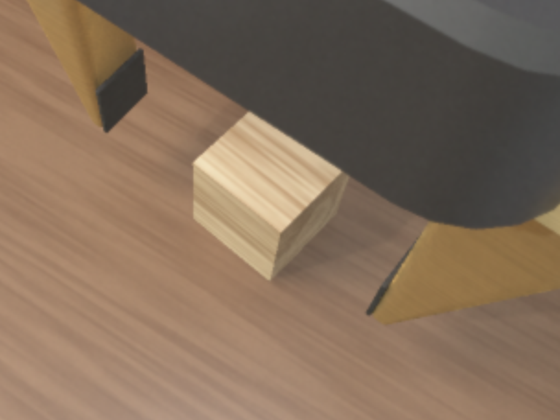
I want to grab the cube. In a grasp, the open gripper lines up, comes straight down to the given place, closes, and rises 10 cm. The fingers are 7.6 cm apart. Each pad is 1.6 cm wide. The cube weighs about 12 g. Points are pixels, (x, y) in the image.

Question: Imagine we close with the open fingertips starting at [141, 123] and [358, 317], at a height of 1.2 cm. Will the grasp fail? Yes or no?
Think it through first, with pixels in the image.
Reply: Way in: clear.
The fingers overlap it by 1.5 cm from their tips.
Width at the pads: 2.6 cm
Once gripped, the pads press on it head-on.
Weight: about 12 g
Center of mass: [269, 190], 1.0 cm horizontally from the middle of where it's gripped
The pads can hold that.
Answer: No
